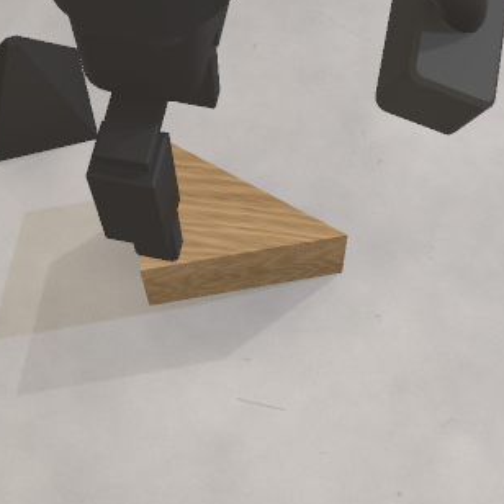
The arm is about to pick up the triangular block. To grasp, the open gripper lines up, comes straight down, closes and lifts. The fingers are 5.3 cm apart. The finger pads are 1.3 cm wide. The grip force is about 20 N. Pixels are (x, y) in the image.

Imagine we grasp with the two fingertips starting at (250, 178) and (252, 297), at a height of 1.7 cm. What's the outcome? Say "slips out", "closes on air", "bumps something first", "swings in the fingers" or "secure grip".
secure grip
